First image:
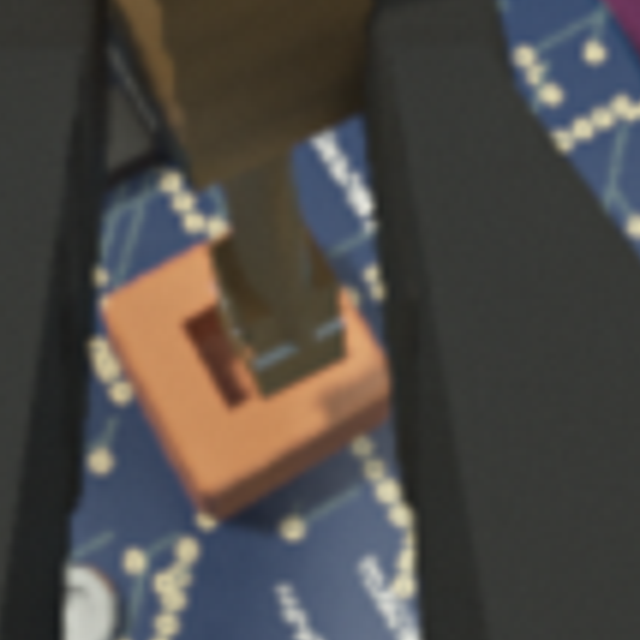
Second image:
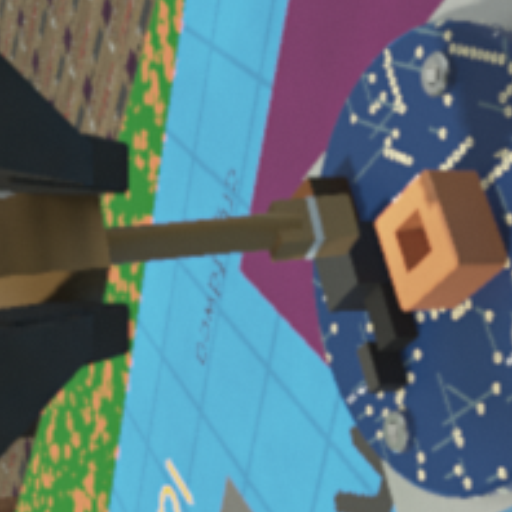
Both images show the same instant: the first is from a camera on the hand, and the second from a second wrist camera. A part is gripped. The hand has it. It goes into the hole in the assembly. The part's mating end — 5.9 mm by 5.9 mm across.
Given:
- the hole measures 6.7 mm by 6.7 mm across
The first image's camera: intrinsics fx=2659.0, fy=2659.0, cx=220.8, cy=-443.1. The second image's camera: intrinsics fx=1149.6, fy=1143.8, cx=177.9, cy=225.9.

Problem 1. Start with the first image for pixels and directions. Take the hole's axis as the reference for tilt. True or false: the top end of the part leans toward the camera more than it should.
False

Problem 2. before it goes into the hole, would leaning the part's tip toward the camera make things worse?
yes

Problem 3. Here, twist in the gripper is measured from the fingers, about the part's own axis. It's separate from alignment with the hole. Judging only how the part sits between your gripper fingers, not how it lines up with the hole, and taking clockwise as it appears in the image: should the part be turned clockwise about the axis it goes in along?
Yes

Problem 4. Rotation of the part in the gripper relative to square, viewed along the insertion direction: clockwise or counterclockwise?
Counterclockwise

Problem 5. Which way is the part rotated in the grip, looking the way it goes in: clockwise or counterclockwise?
counterclockwise

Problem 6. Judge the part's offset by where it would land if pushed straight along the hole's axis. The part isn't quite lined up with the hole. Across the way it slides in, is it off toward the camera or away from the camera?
toward

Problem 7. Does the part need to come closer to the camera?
No.

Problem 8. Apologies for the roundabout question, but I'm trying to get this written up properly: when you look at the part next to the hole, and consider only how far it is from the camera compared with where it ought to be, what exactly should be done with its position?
Move it farther from the camera

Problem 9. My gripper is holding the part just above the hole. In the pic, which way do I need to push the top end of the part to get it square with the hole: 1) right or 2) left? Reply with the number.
1

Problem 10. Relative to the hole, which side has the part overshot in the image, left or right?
Right

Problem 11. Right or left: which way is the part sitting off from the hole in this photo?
right

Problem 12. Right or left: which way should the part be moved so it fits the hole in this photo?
left
